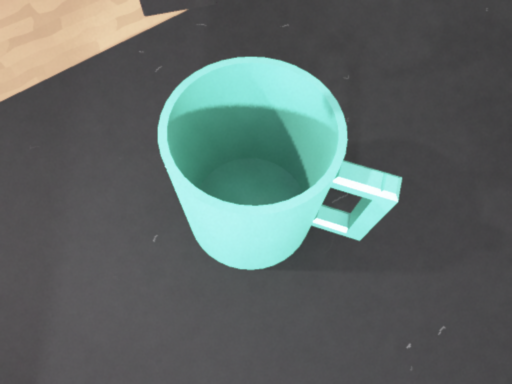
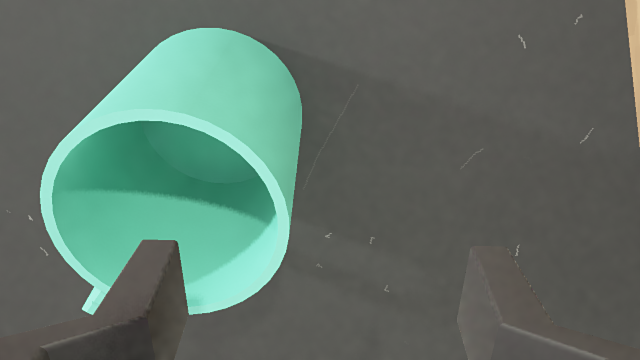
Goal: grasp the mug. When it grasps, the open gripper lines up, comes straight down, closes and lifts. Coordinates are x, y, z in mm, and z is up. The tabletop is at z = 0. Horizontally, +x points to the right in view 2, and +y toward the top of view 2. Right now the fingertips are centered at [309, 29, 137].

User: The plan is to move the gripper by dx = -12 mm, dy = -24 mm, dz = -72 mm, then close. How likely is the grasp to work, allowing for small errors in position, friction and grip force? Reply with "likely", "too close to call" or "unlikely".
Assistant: likely
